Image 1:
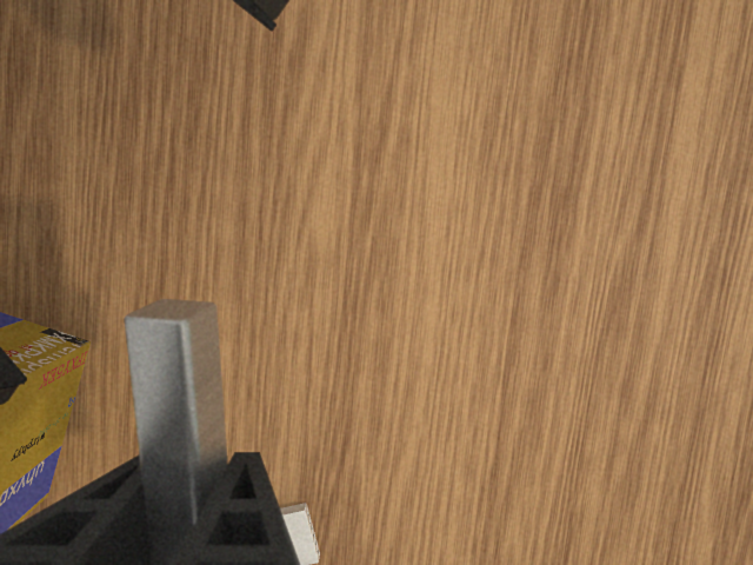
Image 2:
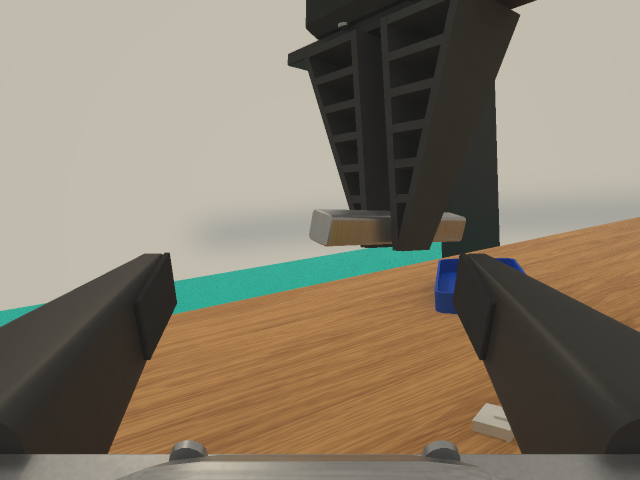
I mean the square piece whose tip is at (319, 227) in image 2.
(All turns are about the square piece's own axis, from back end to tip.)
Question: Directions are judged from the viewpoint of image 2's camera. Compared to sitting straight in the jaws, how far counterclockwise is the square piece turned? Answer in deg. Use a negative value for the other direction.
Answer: -14.0

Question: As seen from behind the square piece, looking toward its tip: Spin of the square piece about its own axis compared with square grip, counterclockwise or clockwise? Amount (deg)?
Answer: counterclockwise, 14.0°

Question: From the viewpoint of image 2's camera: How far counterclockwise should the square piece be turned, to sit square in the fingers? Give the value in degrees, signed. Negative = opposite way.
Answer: 14.0
